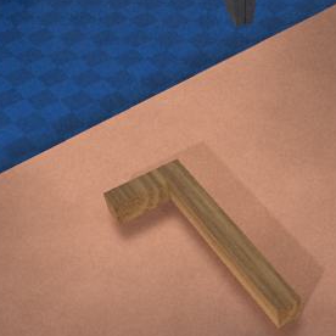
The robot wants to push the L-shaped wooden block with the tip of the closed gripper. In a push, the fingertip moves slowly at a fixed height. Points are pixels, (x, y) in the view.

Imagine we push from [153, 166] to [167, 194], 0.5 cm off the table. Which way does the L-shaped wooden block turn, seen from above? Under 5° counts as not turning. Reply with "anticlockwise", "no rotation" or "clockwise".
no rotation
